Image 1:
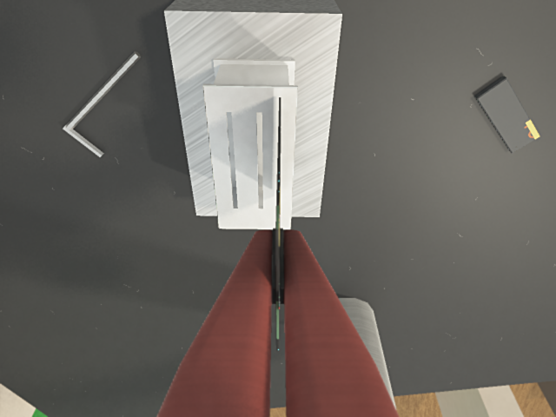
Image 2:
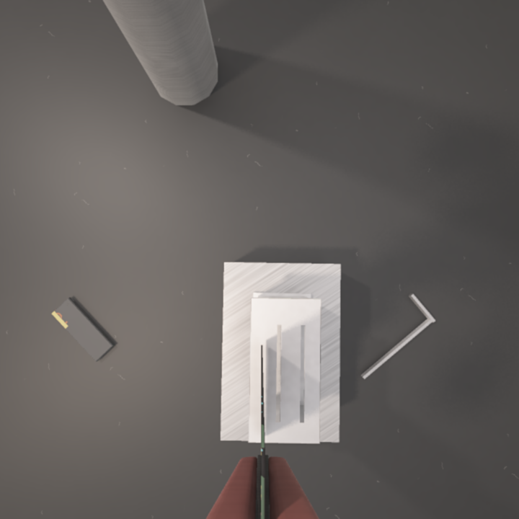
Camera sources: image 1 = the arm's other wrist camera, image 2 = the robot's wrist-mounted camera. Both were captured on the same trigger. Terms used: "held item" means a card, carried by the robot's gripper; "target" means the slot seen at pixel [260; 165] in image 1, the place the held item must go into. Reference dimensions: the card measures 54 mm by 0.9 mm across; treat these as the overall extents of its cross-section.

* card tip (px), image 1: (279, 152)
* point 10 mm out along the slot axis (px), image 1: (259, 176)
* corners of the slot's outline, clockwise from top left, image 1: (256, 112), (262, 112), (263, 208), (258, 208)
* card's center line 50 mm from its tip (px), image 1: (278, 220)
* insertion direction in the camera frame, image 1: [0.00, -0.63, 0.78]
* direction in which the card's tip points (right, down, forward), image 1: [0.01, -0.61, 0.79]
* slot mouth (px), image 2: (278, 373)
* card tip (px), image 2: (261, 392)
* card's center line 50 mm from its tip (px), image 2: (262, 455)
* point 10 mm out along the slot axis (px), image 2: (279, 380)
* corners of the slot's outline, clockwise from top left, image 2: (277, 324), (281, 324), (280, 422), (275, 422)
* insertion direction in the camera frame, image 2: [0.00, 0.03, 1.00]
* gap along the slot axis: 3.8 mm
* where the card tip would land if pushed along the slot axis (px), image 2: (261, 389)
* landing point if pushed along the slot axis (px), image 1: (279, 148)
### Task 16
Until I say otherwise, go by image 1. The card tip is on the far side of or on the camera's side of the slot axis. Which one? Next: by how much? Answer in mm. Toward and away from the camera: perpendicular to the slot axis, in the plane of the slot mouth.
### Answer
camera's side, 9.9 mm
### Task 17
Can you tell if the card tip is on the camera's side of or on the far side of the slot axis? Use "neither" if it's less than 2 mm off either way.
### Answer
camera's side
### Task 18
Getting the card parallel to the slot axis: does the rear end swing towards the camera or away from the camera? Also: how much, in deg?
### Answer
away, 1 degree
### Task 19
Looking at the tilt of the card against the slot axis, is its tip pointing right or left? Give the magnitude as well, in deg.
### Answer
right, 1 degree
